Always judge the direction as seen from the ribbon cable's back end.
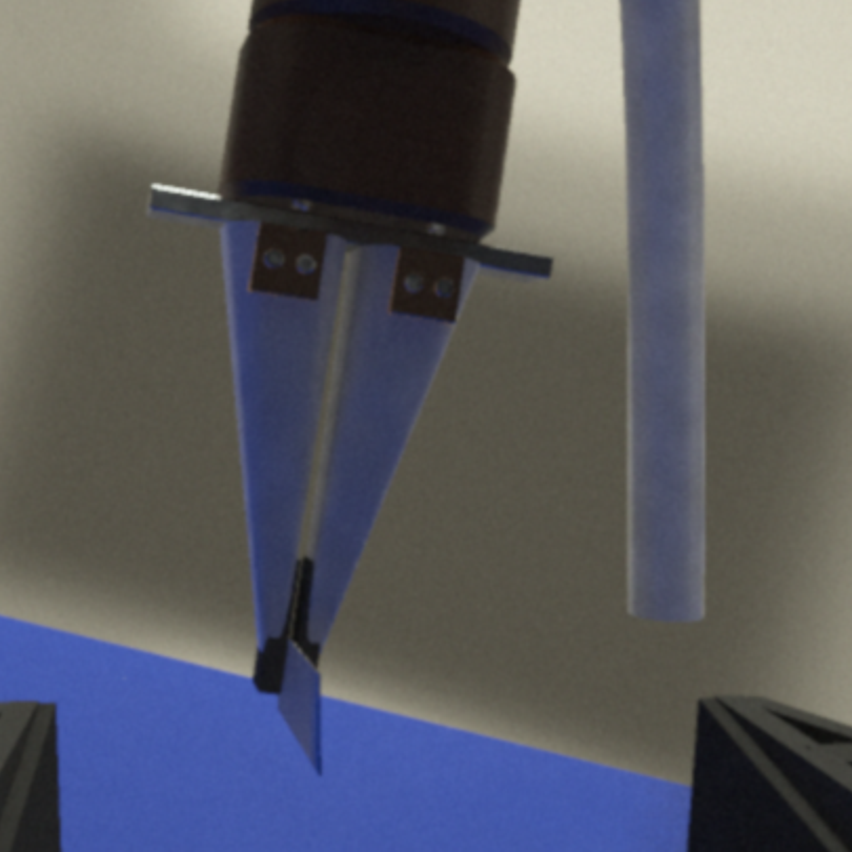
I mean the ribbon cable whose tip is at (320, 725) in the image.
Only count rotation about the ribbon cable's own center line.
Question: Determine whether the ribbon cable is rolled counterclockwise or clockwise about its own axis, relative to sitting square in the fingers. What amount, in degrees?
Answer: 9 deg clockwise

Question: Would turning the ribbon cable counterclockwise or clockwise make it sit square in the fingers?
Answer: Counterclockwise
